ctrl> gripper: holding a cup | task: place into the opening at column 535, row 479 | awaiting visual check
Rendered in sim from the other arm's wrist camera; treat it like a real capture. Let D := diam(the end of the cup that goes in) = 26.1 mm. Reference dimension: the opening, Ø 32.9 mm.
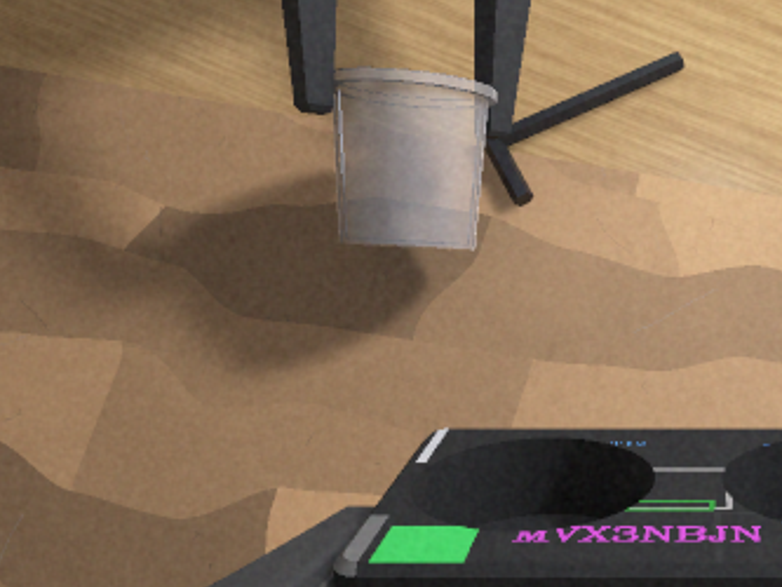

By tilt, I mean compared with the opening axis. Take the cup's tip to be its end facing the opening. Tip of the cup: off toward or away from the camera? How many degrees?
Toward, 11°
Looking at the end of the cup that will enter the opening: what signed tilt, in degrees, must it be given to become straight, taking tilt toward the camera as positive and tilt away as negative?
-11°
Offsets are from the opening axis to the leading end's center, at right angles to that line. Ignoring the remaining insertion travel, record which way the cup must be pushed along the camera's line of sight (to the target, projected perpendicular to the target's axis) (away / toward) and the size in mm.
Toward, 82 mm
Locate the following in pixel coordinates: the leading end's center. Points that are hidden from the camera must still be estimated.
(408, 246)
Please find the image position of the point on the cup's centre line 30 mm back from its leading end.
(411, 93)
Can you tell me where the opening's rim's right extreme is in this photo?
(653, 468)
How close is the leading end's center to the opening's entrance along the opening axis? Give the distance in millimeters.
19 mm
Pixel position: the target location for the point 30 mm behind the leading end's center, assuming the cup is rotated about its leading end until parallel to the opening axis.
(394, 90)
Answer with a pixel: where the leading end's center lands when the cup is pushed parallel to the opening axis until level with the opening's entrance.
(416, 338)
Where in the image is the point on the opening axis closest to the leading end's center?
(527, 345)
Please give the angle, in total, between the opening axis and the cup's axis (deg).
12°
